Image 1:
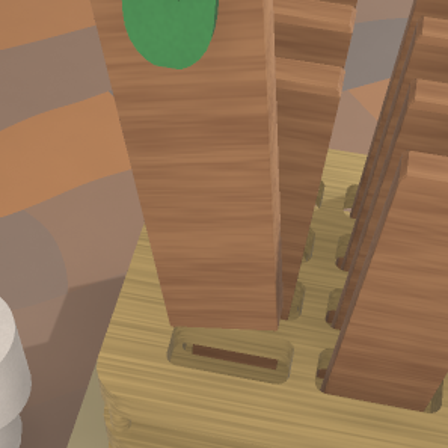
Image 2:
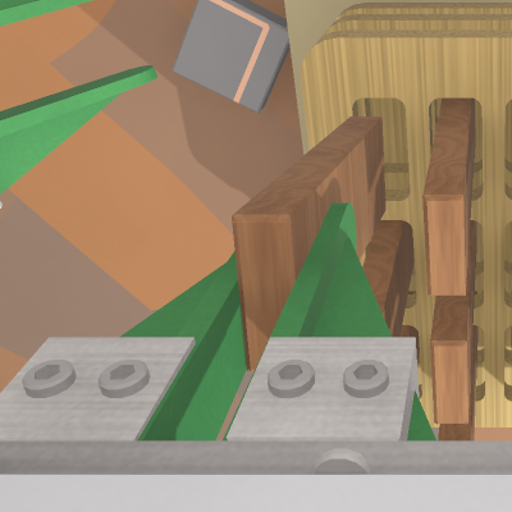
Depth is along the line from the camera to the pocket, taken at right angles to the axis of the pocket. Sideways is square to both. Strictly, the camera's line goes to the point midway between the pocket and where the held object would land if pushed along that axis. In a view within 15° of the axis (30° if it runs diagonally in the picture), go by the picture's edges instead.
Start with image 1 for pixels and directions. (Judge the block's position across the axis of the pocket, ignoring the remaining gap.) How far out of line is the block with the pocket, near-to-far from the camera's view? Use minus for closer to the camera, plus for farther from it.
-1.3 mm
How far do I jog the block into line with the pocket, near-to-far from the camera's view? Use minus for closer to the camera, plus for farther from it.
+1.3 mm
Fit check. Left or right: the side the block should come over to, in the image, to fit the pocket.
Right
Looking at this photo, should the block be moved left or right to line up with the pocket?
It should be moved right.
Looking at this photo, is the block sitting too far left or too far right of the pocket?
It's sitting too far left.
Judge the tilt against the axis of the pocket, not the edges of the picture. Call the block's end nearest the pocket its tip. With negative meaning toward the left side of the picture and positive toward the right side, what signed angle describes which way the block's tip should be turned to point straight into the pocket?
-11°
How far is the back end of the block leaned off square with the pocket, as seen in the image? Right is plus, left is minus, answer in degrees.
-11°
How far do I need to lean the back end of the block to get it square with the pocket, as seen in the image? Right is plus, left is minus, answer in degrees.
11°
